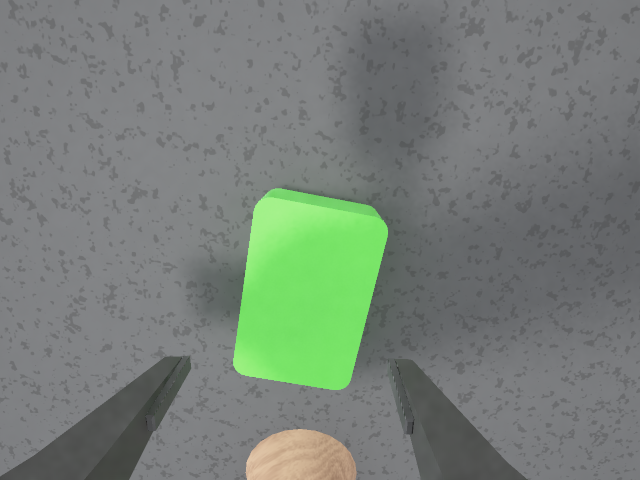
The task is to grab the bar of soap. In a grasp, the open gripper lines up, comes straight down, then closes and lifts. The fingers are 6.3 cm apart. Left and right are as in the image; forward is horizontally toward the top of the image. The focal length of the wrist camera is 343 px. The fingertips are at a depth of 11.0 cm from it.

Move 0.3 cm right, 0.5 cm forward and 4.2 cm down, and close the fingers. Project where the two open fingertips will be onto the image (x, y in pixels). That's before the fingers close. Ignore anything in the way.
[232, 291] and [378, 292]

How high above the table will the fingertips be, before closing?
1.4 cm

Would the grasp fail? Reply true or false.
false

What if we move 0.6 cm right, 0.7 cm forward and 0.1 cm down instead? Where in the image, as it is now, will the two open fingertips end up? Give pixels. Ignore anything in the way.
[209, 340] and [407, 343]

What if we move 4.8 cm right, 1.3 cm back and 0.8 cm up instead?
[341, 415] and [545, 418]

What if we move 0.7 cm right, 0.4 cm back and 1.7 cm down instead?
[227, 341] and [396, 343]

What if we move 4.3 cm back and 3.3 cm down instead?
[228, 398] and [368, 400]

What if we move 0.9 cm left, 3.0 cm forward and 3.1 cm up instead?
[78, 330] and [376, 334]

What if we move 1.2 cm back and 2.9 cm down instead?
[219, 343] and [372, 345]

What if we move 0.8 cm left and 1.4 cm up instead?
[147, 391] and [368, 394]
